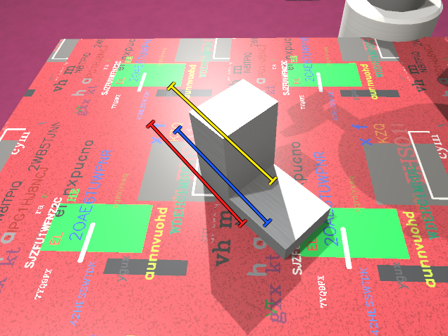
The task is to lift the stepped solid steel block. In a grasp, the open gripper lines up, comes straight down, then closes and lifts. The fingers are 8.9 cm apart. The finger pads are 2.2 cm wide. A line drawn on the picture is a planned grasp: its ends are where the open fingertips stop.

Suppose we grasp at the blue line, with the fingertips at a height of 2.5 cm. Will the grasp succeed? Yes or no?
Yes
